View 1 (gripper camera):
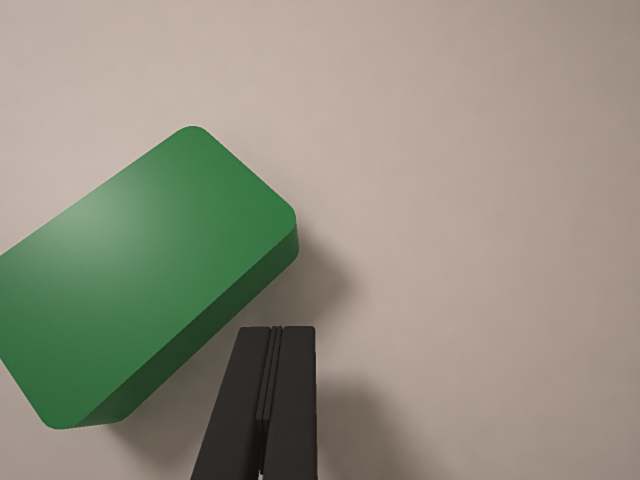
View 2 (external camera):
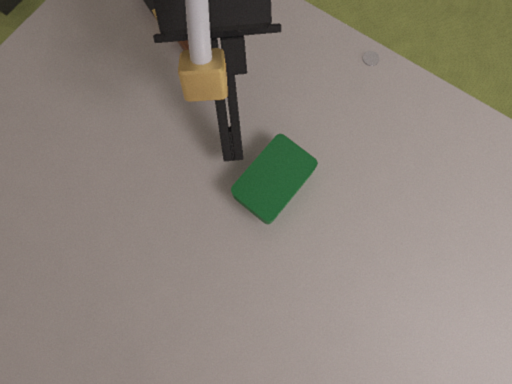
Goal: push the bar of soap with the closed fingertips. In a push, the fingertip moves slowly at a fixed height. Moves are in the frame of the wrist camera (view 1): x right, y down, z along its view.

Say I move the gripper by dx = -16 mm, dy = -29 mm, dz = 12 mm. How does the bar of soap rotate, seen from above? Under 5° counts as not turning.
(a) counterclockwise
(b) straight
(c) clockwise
a

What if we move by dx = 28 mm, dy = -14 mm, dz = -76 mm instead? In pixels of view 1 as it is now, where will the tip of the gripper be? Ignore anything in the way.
(547, 462)
